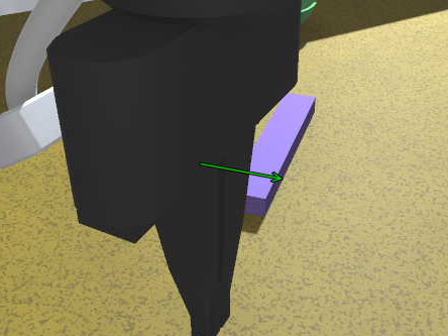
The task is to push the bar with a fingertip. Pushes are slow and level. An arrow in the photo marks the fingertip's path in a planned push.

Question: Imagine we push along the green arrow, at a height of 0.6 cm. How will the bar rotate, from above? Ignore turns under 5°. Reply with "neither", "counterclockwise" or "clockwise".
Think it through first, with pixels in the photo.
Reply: The push goes from (200, 163) to (280, 178).
In the photo, it goes mostly right.
The center of mass is at (276, 146).
The push's line passes below the center of mass.
Pushing right, below the center of mass, turns it counterclockwise.
Answer: counterclockwise
